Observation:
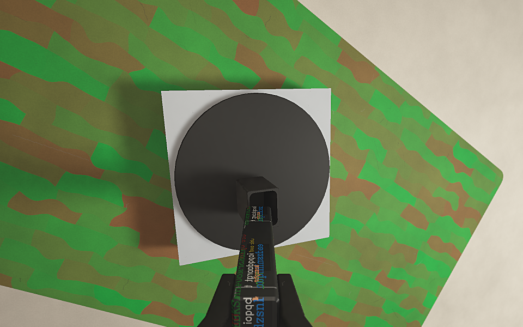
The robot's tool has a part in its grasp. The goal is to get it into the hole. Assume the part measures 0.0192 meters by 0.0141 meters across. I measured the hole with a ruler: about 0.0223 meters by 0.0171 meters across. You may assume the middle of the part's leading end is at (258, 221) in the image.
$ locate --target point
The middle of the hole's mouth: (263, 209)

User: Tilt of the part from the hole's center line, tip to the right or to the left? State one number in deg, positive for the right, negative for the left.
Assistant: +17
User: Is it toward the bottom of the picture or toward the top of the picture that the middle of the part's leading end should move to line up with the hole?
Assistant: Up
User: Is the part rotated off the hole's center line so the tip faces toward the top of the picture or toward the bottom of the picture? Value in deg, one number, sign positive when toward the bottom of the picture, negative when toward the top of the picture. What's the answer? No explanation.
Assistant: -1
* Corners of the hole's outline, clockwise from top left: (249, 193), (276, 189), (277, 224), (251, 229)
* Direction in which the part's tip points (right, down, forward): [0.00, -0.20, 0.98]
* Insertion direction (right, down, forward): [-0.29, -0.17, 0.94]
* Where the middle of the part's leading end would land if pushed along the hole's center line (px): (255, 218)
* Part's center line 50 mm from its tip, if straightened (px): (293, 269)
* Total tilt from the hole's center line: 17°
